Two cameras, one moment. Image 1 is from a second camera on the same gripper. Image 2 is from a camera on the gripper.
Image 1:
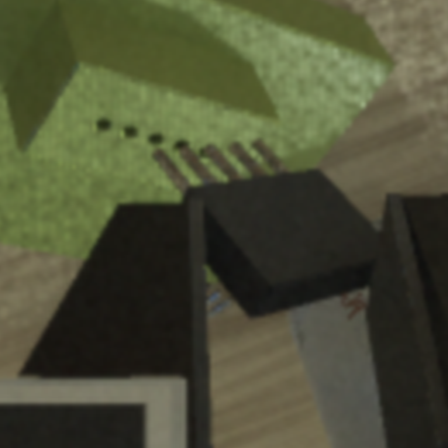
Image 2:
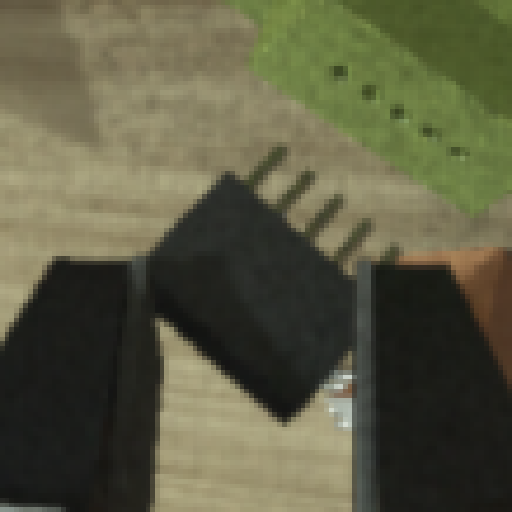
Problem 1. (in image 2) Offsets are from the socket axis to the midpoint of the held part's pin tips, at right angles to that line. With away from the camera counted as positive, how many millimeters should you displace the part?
-5 mm
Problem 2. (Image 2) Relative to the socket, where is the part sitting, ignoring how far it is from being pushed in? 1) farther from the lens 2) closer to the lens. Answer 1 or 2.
1
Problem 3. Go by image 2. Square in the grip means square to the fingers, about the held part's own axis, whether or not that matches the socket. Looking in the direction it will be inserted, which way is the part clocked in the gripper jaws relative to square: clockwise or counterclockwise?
Clockwise
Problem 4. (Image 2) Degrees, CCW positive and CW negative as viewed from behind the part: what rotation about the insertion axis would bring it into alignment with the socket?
-8°
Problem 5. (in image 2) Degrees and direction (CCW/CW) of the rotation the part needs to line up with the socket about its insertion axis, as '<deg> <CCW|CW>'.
8 CW
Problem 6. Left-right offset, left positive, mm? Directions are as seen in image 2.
3 mm
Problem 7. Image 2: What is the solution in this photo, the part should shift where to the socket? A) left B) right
B
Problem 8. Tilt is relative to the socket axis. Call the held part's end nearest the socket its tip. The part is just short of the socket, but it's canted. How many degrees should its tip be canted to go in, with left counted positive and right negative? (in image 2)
+17°
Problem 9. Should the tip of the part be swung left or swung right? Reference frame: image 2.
It should be swung left.
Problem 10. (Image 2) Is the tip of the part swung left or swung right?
It's swung right.
